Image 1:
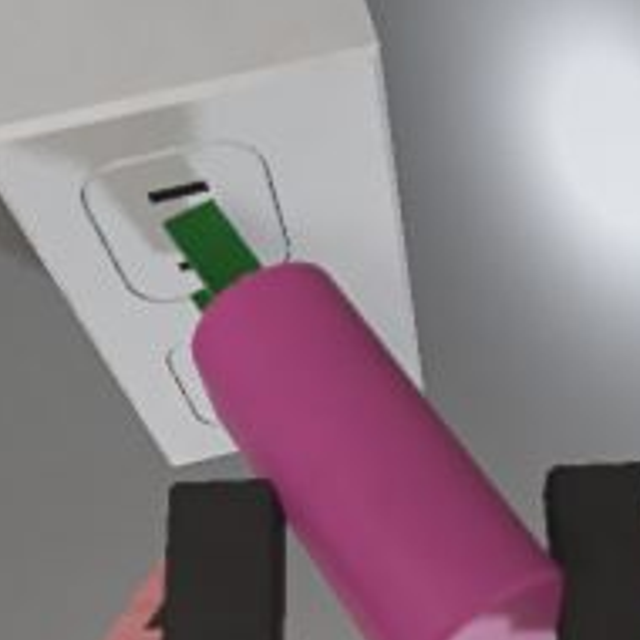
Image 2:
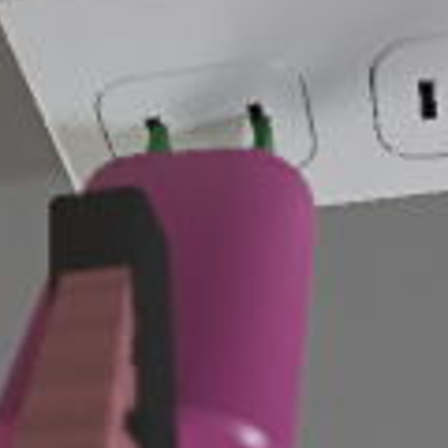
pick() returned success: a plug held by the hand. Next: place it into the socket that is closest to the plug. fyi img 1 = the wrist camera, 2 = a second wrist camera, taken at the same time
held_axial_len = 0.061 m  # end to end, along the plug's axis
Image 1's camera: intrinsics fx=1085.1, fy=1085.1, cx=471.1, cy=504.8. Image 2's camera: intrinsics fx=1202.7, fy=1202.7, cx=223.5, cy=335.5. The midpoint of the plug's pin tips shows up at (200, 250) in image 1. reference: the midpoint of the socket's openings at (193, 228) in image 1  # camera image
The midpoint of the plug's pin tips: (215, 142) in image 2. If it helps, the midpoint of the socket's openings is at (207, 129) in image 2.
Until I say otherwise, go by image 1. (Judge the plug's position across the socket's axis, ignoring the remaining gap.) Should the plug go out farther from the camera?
No
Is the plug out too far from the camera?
Yes
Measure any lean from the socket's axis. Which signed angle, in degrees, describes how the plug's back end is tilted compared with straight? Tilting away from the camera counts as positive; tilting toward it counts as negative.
-4.8°
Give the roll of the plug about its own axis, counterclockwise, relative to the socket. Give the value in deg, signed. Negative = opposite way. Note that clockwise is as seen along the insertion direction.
-2.1
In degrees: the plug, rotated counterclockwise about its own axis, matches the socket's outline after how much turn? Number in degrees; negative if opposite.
2.1
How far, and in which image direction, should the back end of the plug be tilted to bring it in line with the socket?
18.4° to the left
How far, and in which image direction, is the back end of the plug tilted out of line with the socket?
18.4° to the right
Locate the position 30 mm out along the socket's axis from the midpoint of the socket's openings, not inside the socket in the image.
(238, 447)
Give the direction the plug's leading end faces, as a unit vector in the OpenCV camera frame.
[-0.56, -0.73, 0.39]
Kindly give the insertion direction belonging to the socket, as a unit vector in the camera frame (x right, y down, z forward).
[-0.26, -0.88, 0.40]
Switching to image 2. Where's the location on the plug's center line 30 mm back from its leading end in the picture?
(181, 283)
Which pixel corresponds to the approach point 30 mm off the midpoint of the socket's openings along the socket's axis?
(202, 329)
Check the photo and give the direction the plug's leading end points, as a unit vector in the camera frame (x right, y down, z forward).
[0.11, -0.61, 0.78]
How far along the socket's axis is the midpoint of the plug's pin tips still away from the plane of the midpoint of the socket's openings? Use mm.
2.4 mm
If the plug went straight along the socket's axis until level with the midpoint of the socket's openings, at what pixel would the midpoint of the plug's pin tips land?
(216, 127)
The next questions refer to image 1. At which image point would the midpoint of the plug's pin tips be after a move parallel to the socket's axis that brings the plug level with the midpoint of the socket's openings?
(196, 233)
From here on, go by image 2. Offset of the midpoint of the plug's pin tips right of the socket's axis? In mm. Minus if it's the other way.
1.0
